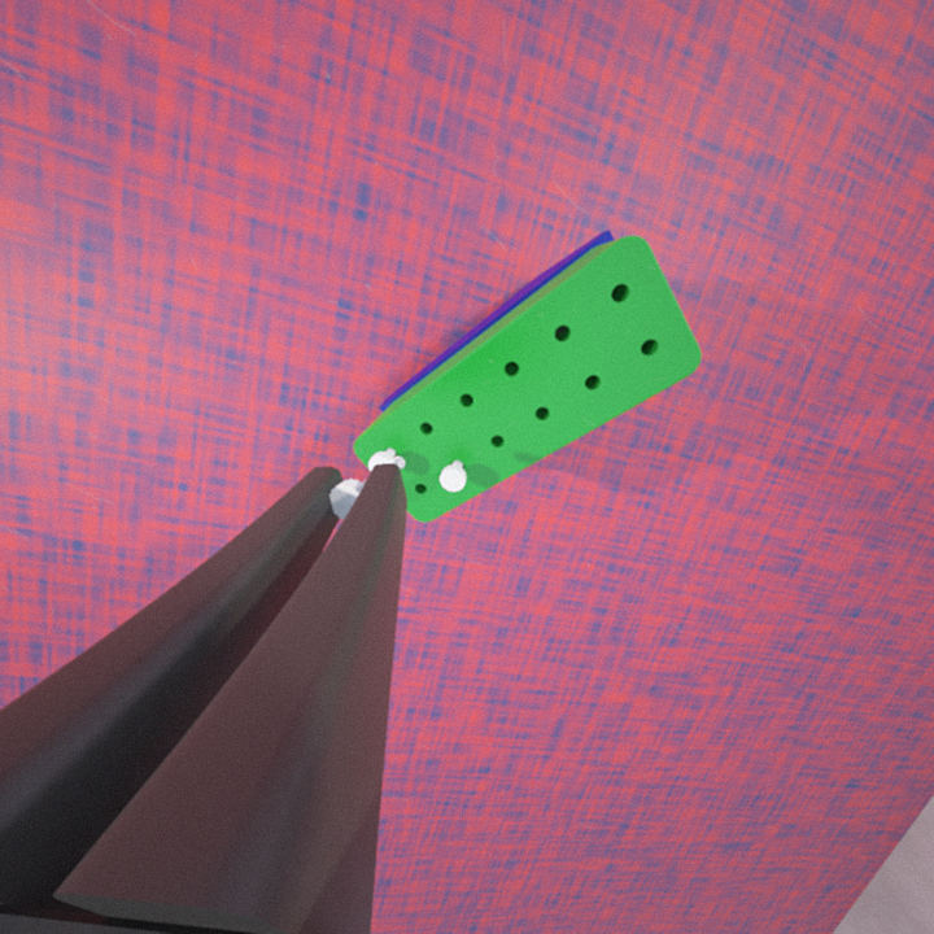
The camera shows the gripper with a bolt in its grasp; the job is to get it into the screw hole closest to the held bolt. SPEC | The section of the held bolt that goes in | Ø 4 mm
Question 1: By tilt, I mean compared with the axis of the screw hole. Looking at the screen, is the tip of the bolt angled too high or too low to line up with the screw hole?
Too low
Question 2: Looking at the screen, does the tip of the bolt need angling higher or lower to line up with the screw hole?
Higher
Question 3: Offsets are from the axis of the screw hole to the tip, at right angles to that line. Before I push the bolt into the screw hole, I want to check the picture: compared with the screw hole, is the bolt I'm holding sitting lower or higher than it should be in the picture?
higher
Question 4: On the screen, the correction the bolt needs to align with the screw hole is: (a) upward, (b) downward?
(b) downward
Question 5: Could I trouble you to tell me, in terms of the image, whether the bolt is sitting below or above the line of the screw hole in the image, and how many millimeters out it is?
Above, 2 mm
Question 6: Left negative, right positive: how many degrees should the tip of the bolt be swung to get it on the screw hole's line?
-7°
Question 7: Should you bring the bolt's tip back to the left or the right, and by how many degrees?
The left, 7°
